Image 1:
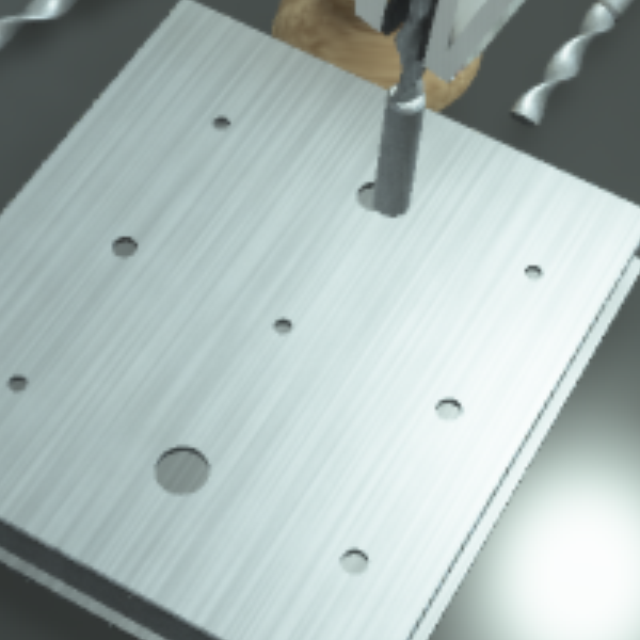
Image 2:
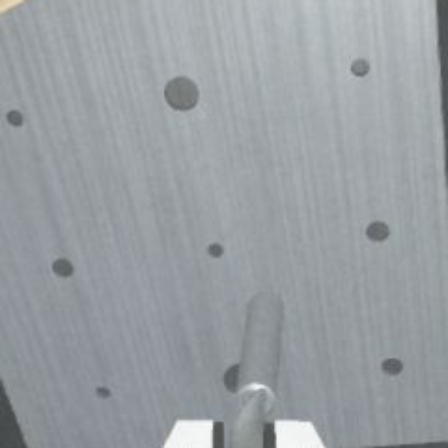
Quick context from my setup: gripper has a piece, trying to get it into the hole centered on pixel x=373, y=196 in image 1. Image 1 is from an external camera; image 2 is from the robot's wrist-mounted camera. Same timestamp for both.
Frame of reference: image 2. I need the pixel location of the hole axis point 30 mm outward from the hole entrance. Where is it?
(155, 164)
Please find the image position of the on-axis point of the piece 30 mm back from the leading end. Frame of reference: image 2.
(254, 413)
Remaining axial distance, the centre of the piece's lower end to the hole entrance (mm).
36.2 mm
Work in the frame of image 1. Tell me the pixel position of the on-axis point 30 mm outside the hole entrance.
(383, 91)
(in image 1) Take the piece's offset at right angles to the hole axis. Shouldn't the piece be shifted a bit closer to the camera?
No
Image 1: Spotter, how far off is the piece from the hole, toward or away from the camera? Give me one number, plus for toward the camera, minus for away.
+28.1 mm
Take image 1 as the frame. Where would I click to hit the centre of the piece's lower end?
(391, 204)
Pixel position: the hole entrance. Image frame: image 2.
(181, 93)
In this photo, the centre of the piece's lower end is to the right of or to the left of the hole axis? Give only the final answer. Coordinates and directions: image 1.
Right
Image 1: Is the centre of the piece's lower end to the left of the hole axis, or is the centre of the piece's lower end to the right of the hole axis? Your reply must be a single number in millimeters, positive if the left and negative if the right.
-3.0
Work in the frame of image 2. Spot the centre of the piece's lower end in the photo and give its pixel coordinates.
(266, 305)
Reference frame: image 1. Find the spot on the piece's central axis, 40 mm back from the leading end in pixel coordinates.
(414, 41)
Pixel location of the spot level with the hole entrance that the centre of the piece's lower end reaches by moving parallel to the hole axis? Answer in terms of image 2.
(280, 205)
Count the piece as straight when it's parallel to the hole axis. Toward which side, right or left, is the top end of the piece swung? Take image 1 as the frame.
right
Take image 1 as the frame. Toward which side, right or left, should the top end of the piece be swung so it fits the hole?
left
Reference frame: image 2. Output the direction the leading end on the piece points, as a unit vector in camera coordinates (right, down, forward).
[0.09, -0.61, 0.79]
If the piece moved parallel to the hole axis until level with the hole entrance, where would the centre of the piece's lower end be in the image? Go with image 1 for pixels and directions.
(378, 328)
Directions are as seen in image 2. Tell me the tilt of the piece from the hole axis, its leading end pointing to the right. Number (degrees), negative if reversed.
-1
